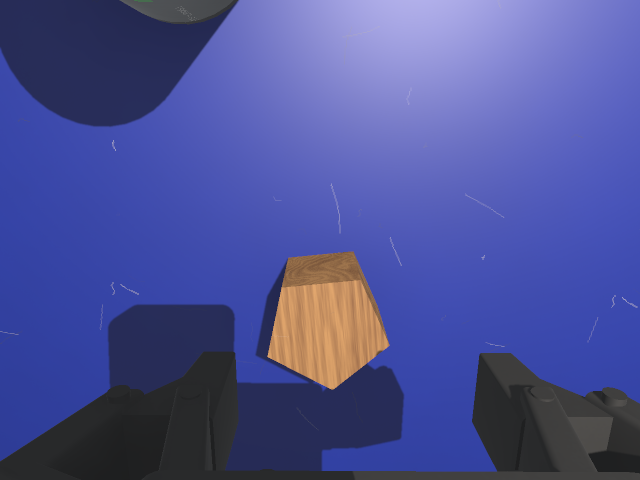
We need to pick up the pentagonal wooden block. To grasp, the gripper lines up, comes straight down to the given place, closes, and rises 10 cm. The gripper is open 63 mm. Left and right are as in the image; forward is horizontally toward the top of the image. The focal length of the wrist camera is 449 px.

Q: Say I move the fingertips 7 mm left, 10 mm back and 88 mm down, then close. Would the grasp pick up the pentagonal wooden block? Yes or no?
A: Yes

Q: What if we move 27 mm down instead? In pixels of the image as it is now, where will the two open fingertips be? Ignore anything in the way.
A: (252, 338) and (447, 339)

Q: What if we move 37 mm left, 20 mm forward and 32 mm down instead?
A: (137, 274) and (334, 275)

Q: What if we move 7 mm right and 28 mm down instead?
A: (273, 337) and (467, 338)

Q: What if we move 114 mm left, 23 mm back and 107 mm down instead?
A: (53, 304) and (177, 305)

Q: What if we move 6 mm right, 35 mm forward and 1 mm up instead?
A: (253, 262) and (513, 263)

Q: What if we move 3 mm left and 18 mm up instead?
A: (208, 434) and (487, 436)

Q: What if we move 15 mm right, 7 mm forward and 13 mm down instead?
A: (294, 341) and (512, 342)
